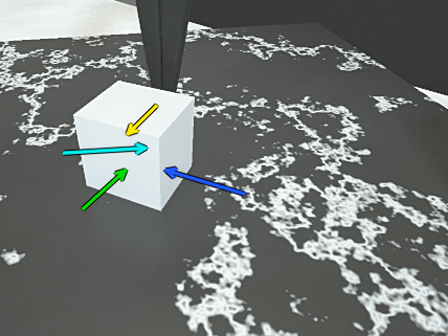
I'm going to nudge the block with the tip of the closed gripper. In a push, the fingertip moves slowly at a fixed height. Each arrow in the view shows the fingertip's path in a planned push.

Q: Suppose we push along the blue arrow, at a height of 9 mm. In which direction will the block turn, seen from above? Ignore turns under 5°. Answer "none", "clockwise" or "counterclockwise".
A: none
